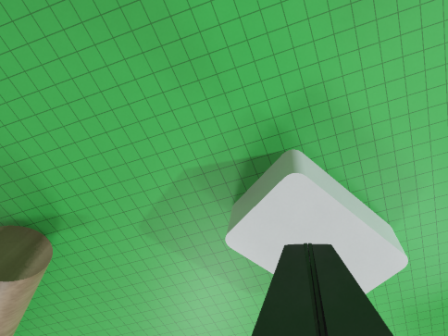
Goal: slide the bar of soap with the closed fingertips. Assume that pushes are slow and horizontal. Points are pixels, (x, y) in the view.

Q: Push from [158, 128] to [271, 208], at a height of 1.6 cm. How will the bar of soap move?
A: It slides along with almost no turn.
